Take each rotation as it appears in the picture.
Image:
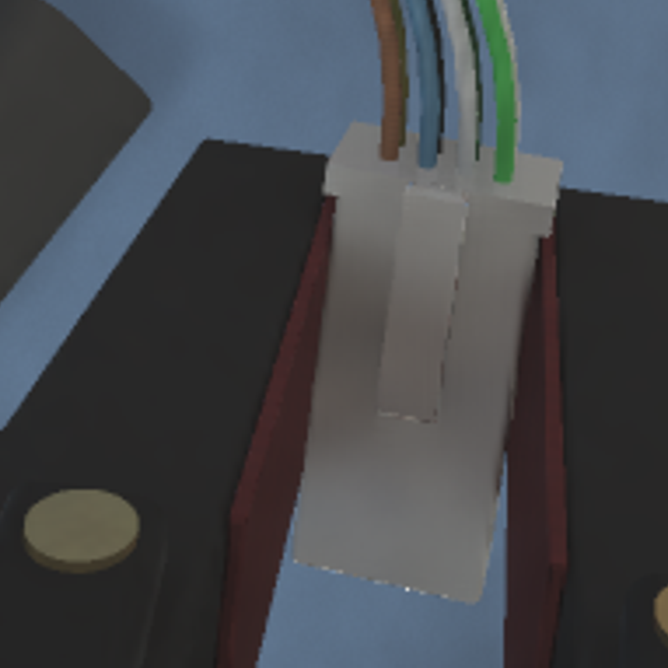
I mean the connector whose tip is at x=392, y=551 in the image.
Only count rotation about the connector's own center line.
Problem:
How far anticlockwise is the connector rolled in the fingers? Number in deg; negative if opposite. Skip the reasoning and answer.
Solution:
-6

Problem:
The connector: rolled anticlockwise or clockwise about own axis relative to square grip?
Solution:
clockwise
